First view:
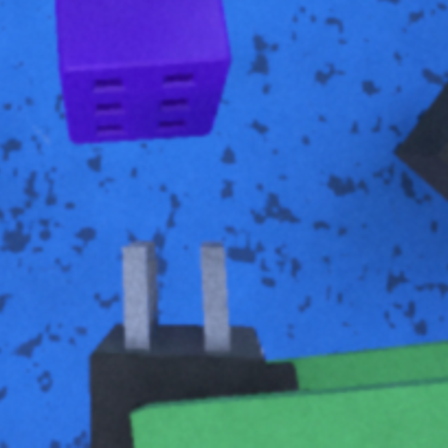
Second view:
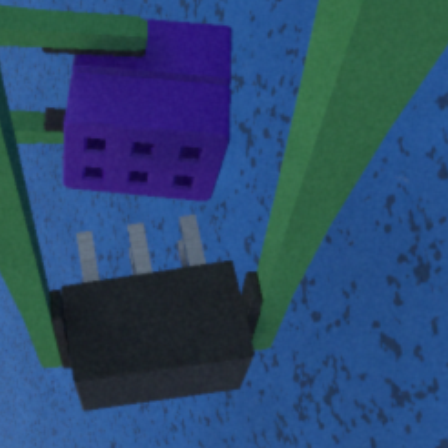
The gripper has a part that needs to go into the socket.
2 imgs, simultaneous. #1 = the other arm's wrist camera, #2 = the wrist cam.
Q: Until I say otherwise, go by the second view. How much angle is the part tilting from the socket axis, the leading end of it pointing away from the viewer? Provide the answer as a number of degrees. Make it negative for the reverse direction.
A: -4
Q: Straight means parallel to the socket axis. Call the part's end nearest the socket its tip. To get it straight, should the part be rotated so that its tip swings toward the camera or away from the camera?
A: Away from the camera
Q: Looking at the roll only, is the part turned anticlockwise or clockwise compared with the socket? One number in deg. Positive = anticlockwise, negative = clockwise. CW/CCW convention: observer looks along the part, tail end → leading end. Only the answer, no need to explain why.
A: 6
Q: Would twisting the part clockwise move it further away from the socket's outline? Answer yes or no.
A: No
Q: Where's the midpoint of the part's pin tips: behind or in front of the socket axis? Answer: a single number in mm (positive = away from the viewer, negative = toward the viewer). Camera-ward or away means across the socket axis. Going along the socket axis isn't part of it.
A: -2.1
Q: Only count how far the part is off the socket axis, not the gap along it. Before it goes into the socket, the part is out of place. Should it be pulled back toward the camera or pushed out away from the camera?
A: Pushed out
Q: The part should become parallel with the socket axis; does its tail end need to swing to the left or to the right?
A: left
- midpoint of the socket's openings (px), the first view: [142, 107]
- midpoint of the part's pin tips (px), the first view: [176, 243]
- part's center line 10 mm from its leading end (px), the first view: [180, 340]
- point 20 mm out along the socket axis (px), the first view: [161, 280]
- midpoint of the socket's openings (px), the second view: [141, 164]
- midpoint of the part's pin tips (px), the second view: [135, 239]
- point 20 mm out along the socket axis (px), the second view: [132, 265]
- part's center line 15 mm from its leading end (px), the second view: [151, 325]
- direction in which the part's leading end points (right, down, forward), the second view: [-0.11, -0.91, 0.40]
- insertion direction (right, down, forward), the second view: [0.12, -0.89, 0.45]
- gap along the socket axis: 16.2 mm
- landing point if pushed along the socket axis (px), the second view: [142, 157]
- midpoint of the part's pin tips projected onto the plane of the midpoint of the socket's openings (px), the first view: [160, 106]
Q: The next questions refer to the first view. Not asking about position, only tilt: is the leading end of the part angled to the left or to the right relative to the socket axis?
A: right
